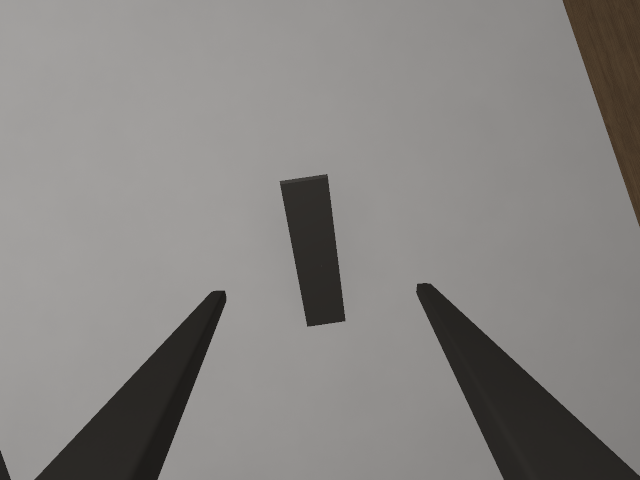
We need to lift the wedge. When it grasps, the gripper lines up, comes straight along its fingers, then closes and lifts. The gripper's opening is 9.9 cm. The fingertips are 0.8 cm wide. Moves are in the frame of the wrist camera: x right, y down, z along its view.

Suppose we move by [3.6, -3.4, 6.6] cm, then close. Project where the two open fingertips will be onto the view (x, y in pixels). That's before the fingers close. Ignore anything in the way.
[302, 232] and [439, 227]

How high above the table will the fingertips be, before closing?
0.5 cm

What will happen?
A finger hits the wedge on the way in.
